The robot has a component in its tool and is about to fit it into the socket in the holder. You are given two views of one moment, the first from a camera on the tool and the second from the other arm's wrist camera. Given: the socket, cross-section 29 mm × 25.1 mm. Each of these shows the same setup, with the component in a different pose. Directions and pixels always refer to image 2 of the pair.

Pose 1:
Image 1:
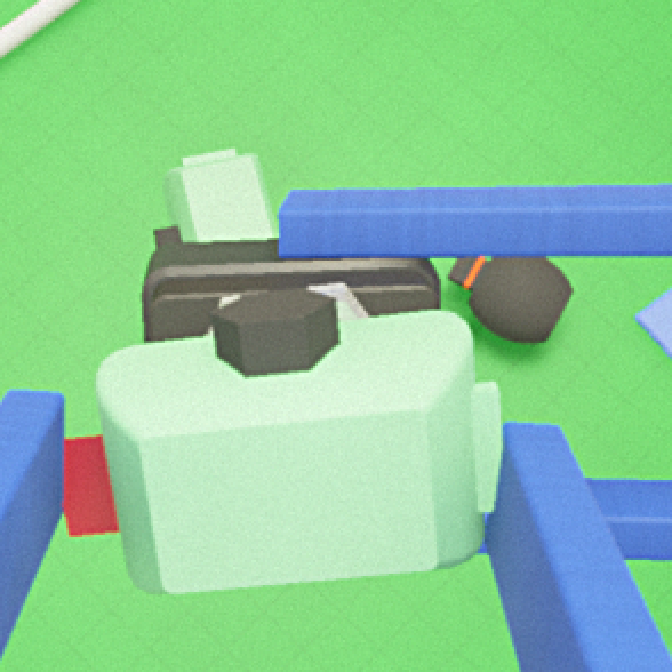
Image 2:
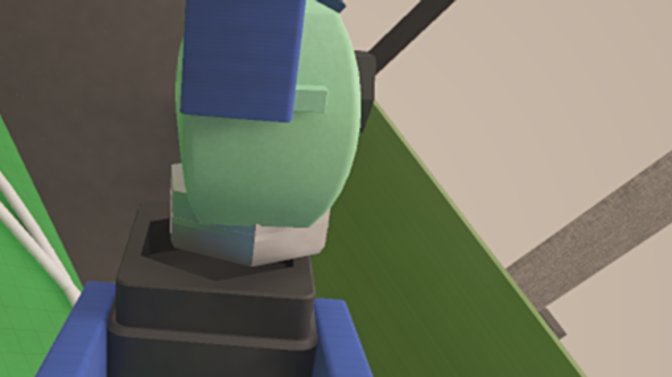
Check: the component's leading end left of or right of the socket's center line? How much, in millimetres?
4.0 mm right
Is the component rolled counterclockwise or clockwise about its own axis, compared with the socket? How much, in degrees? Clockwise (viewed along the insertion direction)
6° counterclockwise
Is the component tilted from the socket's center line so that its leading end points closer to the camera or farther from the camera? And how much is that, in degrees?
3° closer
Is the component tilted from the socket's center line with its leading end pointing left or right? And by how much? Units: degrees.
0°

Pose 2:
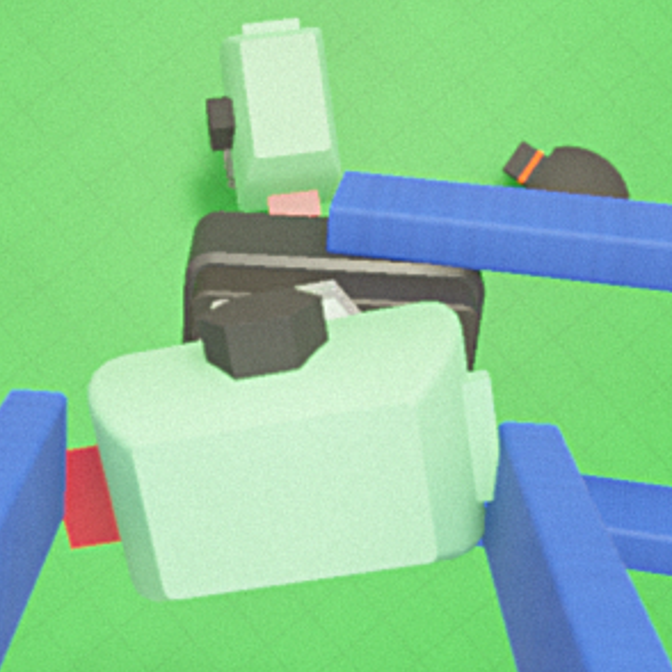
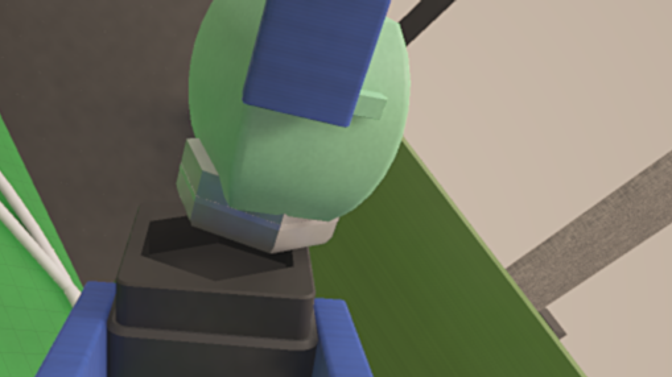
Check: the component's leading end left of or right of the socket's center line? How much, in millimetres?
5.0 mm right
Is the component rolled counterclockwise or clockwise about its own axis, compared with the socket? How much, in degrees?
14° counterclockwise
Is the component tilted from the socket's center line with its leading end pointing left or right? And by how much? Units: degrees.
10° left

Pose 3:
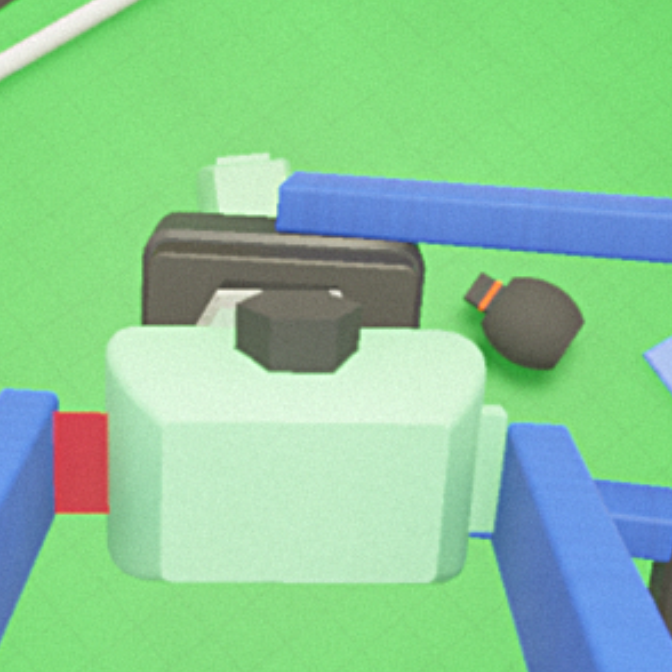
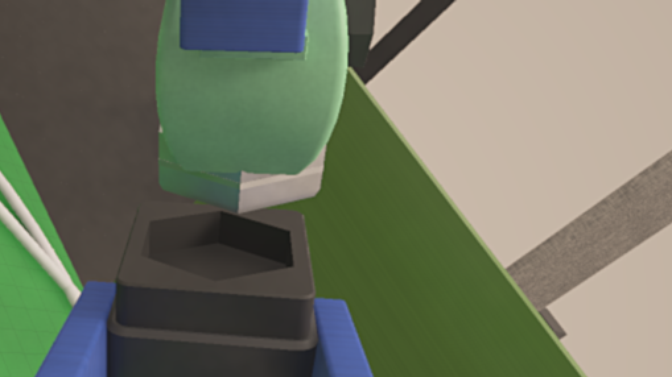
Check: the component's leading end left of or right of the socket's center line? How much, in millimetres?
2.3 mm right
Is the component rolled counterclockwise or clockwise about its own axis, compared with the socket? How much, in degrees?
1° counterclockwise
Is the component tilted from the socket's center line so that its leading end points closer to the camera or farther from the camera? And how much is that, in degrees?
6° farther
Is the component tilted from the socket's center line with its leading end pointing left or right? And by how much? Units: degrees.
1° right
